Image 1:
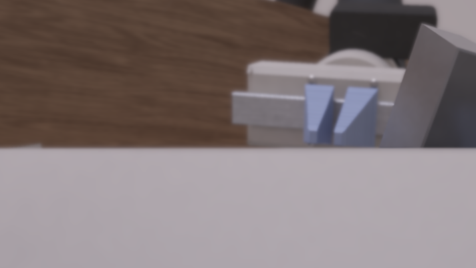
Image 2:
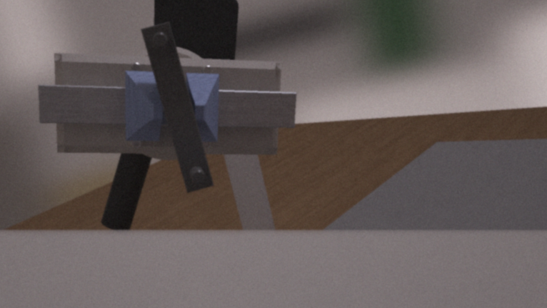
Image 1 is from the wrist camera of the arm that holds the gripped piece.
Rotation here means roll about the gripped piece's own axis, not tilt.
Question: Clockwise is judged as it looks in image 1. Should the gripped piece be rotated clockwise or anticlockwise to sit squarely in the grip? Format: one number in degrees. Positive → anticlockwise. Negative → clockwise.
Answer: +16
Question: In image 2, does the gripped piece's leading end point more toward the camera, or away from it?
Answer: toward
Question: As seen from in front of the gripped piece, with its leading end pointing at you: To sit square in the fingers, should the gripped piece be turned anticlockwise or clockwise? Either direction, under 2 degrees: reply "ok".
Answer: clockwise
